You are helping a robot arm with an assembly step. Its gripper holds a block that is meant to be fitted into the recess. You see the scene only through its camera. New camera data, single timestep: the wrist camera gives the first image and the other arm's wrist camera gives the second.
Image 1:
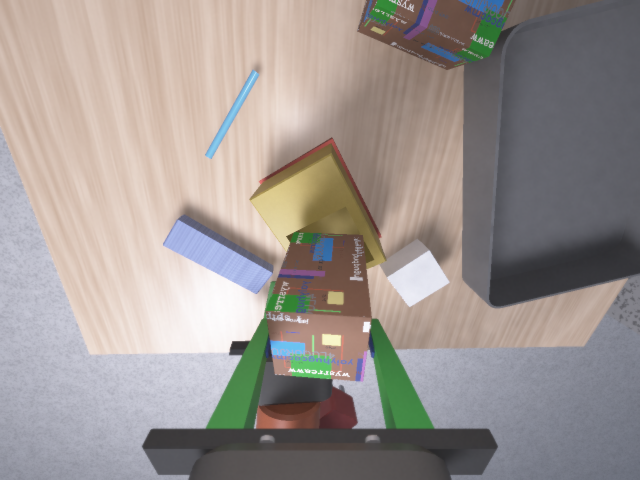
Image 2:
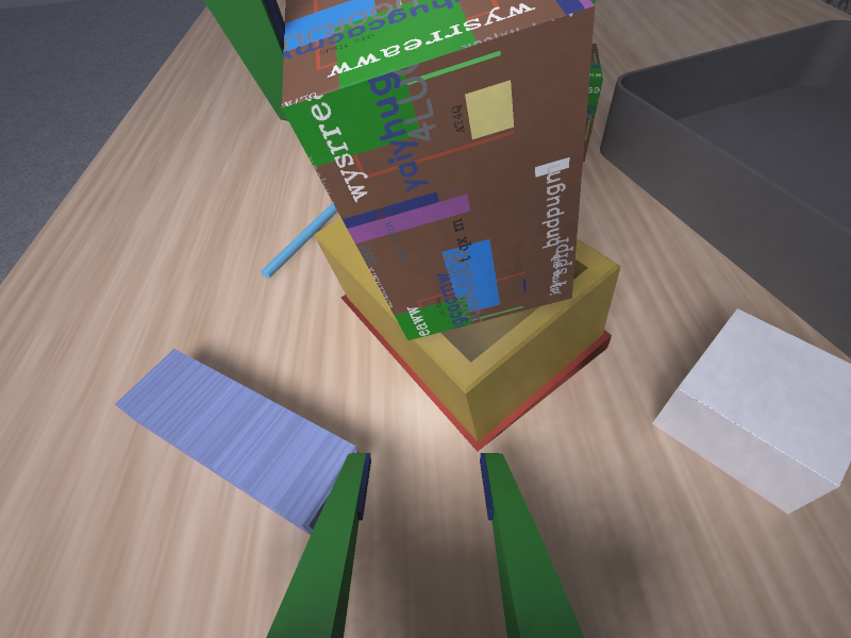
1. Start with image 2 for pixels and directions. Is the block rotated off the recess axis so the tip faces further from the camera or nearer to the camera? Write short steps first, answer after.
If it were straight, the block would be seen about 42° from end-on
It's seen about 40° from end-on
Its back end leans 42 - 40 = 2° nearer to the camera, so its tip points further from the camera
Answer: Further
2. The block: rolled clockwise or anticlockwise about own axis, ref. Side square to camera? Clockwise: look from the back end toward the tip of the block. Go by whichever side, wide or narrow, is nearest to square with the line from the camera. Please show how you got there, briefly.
Across its tip, its midline runs from (398, 278) to (546, 237)
Square to the camera, that would run from (397, 275) to (546, 239)
So it's rolled about 2° anticlockwise
Answer: Anticlockwise
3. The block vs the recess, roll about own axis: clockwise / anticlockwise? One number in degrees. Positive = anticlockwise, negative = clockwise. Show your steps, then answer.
Across its tip, its midline runs from (398, 278) to (546, 237)
Matched to the recess, that would run from (412, 304) to (525, 214)
So it's rolled about 29° clockwise
Answer: -29
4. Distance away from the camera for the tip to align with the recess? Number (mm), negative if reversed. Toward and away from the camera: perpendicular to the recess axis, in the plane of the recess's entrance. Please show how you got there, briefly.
Image 2: tip at (470, 257), recess at (478, 270)
Image 1: tip at (327, 261), recess at (330, 248)
Let g be the gap along the axis, d the offset away from image 2's camera, and s the offset to the right in image 2
s ≈ -1.9 mm
In image 2 it looks 4.2 mm out along the axis: 0.65 g + 0.76 d + 0.01 s = 4.2
In image 1 it looks 10.1 mm out along the axis: 0.5 g - 0.86 d + 0.11 s = 10.1
Solving: g = 12.2 mm, d = -4.9 mm
Answer: 4.9
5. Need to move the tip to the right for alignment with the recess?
Yes
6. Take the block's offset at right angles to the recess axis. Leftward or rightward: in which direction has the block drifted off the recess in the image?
Leftward
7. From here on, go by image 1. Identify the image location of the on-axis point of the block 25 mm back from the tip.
(325, 282)
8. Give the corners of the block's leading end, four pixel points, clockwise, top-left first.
(293, 231), (362, 234), (358, 288), (297, 285)
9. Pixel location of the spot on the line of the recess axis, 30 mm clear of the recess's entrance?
(331, 270)
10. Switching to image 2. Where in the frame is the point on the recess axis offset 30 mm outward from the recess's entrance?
(469, 204)
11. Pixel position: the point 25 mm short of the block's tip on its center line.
(457, 201)
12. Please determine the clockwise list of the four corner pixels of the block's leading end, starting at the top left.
(389, 225), (524, 186), (572, 298), (408, 341)
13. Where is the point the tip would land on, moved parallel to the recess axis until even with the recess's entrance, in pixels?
(474, 281)
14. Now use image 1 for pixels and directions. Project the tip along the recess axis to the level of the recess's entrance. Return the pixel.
(327, 253)
